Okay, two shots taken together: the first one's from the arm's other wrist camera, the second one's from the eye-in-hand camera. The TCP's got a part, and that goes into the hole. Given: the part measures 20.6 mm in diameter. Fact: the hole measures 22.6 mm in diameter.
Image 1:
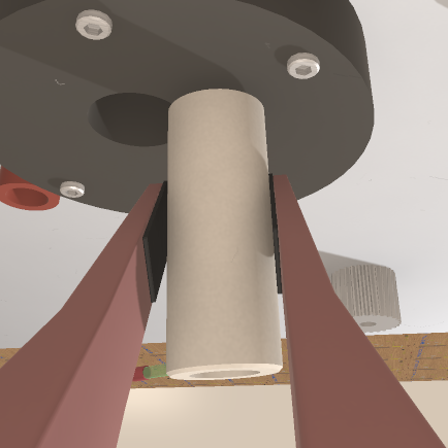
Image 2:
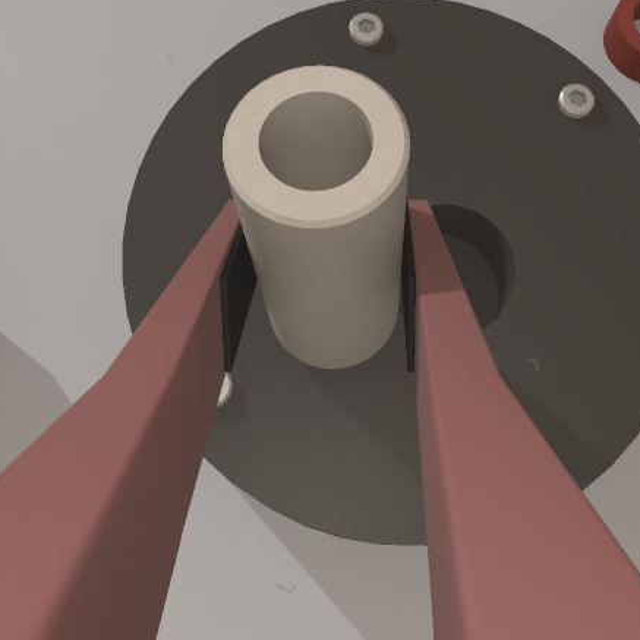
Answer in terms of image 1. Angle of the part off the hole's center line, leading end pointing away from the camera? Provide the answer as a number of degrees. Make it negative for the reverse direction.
-5
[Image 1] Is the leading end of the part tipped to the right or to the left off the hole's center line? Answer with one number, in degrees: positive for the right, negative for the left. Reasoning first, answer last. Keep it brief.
Leading end at (216, 113)
50 mm back along its center line: (224, 358)
If it were straight, that would be at (206, 354)
The difference has a component of 20.8 px to the right
At about 5.7 px/mm, that's 20.8 / 5.7 = 3.6 mm
Its back end leans asin(3.6 / 50) = 4° that way, so its leading end points to the left
=> -4
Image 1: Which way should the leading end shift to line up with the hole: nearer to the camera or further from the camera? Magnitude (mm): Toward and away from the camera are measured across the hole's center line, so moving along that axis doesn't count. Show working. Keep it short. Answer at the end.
Image 1: leading end at (216, 113), hole at (137, 121)
Image 2: leading end at (333, 304), hole at (448, 268)
Let g be the gap along the axis, d the offset away from image 1's camera, and s the offset to the right in image 1
s ≈ 17.3 mm
In image 1 it looks -3.9 mm out along the axis: 0.84 g + 0.54 d - 0.04 s = -3.9
In image 2 it looks -13.2 mm out along the axis: 0.3 g + 0.92 d - 0.24 s = -13.2
Solving: g = 3.2 mm, d = -10.9 mm
=> 10.9 mm further
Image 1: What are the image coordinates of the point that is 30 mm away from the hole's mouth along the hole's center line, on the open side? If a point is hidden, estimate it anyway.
(121, 244)
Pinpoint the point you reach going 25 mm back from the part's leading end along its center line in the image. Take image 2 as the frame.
(327, 241)
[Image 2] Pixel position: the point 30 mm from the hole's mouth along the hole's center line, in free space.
(477, 207)
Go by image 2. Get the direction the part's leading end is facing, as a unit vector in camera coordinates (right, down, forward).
[0.00, 0.52, 0.85]
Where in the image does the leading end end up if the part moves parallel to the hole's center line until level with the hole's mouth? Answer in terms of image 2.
(333, 308)
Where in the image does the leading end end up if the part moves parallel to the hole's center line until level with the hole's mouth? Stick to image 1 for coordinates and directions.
(216, 101)
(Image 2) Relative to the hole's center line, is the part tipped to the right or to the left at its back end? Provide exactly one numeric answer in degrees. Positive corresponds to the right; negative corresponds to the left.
-5
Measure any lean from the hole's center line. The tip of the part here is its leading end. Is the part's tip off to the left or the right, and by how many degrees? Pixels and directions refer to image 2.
The right, 5°
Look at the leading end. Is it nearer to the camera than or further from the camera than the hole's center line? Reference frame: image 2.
nearer
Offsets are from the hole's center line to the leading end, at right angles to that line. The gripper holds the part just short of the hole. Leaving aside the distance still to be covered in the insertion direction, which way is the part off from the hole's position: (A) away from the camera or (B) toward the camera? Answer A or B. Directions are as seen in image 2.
B
